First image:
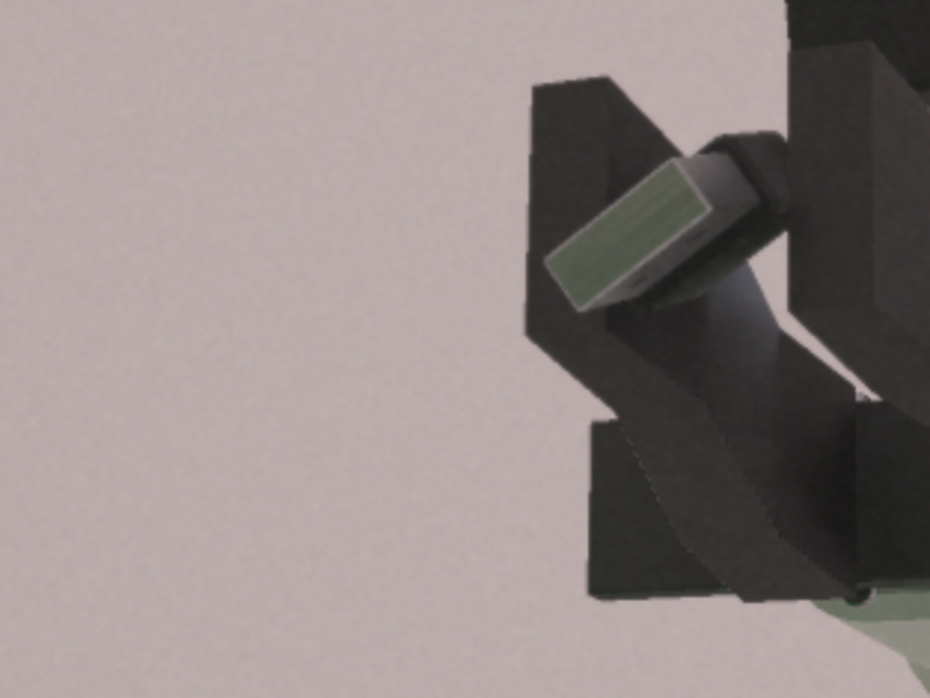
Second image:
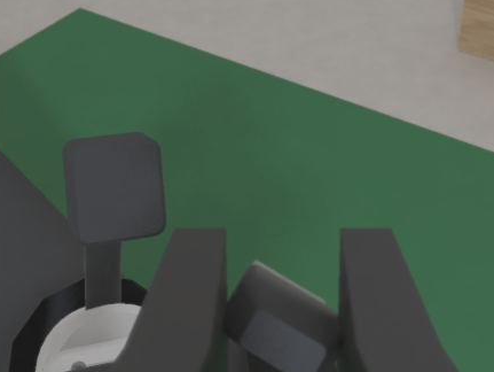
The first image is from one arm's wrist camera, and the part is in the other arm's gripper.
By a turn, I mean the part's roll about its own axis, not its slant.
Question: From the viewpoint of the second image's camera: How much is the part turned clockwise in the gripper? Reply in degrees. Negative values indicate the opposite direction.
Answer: 30
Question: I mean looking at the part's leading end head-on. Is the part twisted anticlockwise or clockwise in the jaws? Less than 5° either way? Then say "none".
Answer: Anticlockwise
